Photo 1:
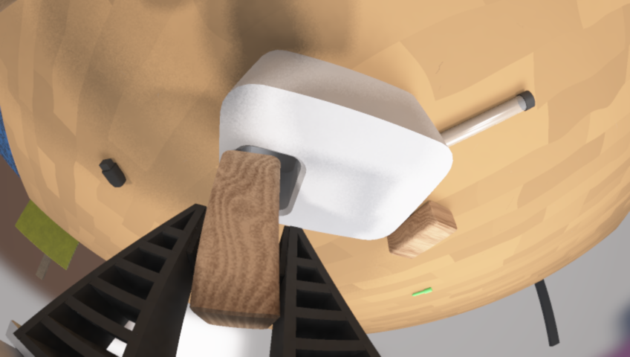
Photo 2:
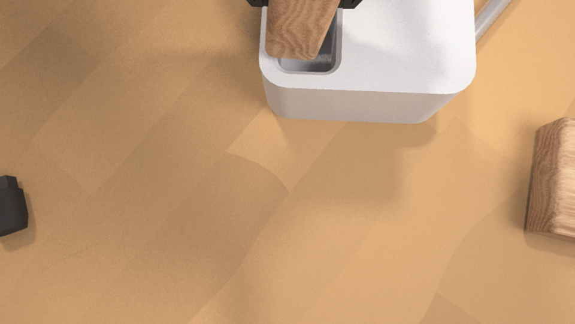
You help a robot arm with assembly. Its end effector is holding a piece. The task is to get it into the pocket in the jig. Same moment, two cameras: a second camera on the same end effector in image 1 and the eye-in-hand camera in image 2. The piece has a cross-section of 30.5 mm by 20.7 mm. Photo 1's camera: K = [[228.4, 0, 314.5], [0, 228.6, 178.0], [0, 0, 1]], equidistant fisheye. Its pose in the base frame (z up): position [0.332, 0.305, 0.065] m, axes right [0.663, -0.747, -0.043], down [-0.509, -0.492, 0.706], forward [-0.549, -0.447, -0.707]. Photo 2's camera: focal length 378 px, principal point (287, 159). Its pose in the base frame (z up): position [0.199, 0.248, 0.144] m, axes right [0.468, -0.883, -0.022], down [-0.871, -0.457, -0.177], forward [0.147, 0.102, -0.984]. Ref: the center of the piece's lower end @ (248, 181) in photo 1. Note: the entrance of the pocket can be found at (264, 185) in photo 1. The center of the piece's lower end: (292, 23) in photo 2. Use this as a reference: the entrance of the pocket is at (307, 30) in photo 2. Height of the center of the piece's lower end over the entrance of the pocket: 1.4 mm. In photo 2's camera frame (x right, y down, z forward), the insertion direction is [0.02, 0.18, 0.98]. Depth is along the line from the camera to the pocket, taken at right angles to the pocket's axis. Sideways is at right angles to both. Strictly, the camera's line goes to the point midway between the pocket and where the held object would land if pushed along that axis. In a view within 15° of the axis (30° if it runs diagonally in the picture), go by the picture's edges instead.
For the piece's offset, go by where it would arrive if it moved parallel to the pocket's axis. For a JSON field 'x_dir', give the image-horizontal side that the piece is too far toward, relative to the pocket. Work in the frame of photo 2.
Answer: left

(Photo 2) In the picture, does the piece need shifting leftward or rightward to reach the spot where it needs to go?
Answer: It needs shifting rightward.

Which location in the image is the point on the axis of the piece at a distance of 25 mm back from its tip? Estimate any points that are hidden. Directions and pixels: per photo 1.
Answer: (241, 240)

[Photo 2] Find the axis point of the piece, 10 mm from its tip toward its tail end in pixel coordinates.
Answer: (295, 9)

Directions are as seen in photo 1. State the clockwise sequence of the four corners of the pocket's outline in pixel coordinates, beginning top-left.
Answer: (238, 146), (303, 162), (285, 215), (235, 203)

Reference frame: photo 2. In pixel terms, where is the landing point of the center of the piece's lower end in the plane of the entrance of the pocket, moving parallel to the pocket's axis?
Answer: (292, 25)

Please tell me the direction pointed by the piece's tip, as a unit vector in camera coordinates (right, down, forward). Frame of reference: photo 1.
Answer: [-0.08, -0.73, 0.68]

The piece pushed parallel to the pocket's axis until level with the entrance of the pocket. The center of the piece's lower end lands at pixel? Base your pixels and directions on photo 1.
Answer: (249, 178)

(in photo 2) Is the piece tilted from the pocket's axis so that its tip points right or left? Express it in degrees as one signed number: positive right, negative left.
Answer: -7

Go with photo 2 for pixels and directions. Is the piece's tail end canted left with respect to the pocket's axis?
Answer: No

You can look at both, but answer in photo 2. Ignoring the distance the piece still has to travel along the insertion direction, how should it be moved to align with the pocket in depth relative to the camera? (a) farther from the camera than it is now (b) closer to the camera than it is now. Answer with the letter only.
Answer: b

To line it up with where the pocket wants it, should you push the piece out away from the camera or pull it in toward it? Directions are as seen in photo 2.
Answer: Pull in

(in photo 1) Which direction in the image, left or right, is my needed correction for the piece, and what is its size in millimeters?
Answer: Right, 6.4 mm
